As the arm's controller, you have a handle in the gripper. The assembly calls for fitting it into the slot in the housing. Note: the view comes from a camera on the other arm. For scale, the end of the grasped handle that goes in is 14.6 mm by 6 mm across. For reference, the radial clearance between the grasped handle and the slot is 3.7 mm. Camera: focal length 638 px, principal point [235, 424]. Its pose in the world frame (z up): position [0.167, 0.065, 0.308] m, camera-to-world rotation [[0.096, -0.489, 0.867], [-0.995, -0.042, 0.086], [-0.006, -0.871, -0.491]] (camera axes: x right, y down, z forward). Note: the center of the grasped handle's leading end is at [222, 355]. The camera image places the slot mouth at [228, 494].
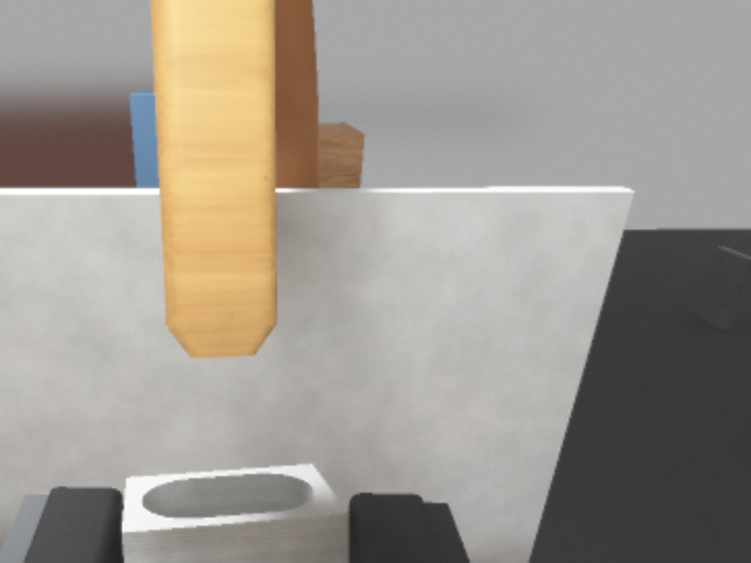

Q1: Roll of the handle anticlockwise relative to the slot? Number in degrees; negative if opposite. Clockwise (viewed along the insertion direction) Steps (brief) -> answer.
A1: Across its leading end, its midline runs from [190, 356] to [254, 353]
Matched to the slot, that would run from [190, 356] to [255, 354]
So it's rolled about 2° anticlockwise
Final answer: 2

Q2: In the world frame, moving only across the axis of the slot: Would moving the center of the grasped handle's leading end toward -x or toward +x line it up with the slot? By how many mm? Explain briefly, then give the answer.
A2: Move to the right ≈ 0.1 mm, along [0.13, -0.99, 0.02]
Move further from the camera ≈ -8.3 mm, along [0.97, 0.12, -0.23]
x: 0.1 × 0.13 + -8.3 × 0.97 = -8.0 mm
Final answer: 8.0 mm -x

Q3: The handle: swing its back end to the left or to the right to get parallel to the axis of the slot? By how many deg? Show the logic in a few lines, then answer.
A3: Leading end at [222, 355]
30 mm back along its center line: [215, 107]
If it were straight, that would be at [213, 105]
The difference has a component of 2.2 px to the right
At about 8.35 px/mm, that's 2.2 / 8.35 = 0.3 mm
Its back end leans asin(0.3 / 30) = 1° that way, so its leading end points to the left
Final answer: 1 degree left

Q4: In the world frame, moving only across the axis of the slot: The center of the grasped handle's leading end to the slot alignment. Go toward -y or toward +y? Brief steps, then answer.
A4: Move to the right ≈ 0.1 mm, along [0.13, -0.99, 0.02]
Move further from the camera ≈ -8.3 mm, along [0.97, 0.12, -0.23]
y: 0.1 × -0.99 + -8.3 × 0.12 = -1.1 mm
Final answer: -y

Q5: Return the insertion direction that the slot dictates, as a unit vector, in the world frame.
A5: [-0.23, -0.05, -0.97]

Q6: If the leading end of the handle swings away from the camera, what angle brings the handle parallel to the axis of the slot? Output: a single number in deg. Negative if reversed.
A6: 2

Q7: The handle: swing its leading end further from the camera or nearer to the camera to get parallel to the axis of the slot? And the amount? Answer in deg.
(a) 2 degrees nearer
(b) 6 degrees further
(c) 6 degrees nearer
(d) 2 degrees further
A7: d

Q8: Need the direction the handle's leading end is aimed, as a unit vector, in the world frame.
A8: [-0.26, -0.04, -0.96]

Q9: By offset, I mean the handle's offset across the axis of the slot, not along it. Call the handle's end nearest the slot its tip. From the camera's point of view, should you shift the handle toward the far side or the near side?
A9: The near side

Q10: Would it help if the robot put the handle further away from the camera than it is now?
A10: No

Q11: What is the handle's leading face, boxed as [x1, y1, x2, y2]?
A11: [190, 352, 255, 358]

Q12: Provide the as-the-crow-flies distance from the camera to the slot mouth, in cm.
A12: 8.1 cm

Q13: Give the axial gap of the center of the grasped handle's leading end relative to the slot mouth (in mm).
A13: 16.3

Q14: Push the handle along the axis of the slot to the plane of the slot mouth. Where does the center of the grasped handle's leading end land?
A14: [227, 471]

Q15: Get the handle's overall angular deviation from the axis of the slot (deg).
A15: 2
